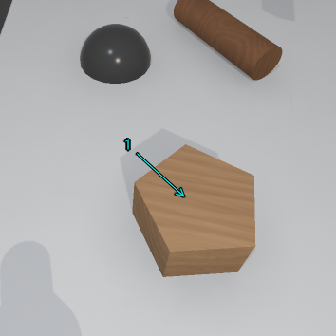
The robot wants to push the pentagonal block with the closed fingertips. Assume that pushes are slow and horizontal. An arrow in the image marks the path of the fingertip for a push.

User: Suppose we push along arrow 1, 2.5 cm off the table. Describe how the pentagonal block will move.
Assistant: It slides along with almost no turn.
